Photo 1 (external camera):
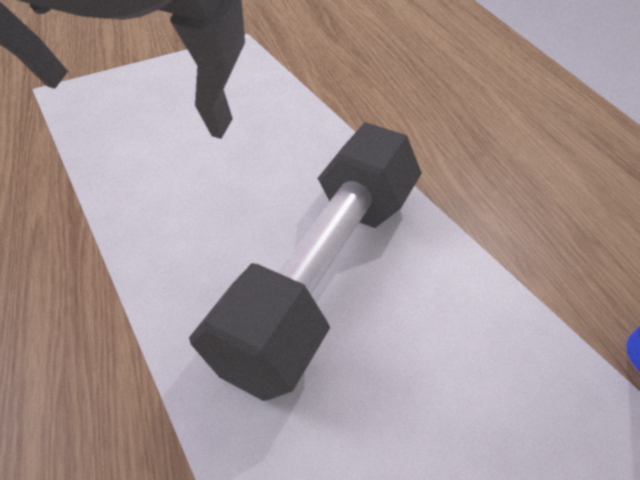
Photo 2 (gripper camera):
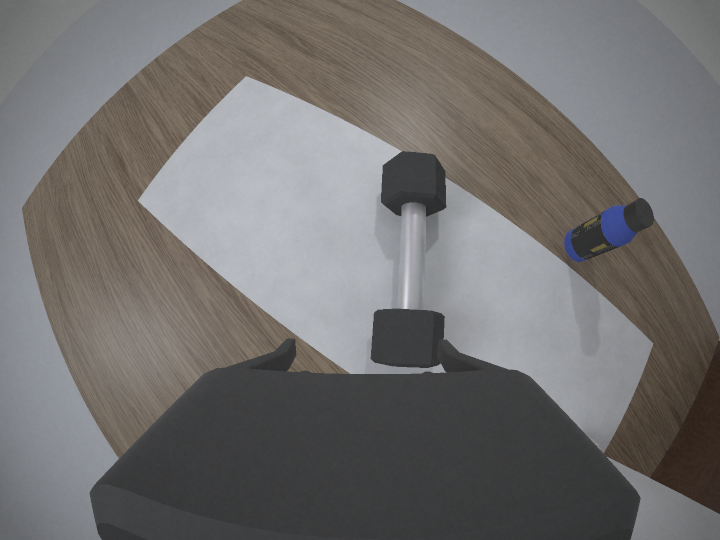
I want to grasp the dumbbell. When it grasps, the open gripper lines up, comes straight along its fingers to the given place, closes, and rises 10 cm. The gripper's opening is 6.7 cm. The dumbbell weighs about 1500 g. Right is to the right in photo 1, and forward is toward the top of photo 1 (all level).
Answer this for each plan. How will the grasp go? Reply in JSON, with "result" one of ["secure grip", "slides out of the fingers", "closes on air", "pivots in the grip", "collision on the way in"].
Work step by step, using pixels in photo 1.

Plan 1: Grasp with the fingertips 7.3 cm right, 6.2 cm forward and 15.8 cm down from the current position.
Open fingertips: (283, 238) and (373, 270)
Their height above the table: 0.5 cm
Way in: clear.
The fingers overlap it by 3.8 cm from their tips.
Width at the pads: 1.9 cm
Once gripped, the pads press on it about 25° from head-on.
Weight: about 1500 g
Center of mass: (322, 242)
The pads can hold that.
Answer: {"result": "secure grip"}
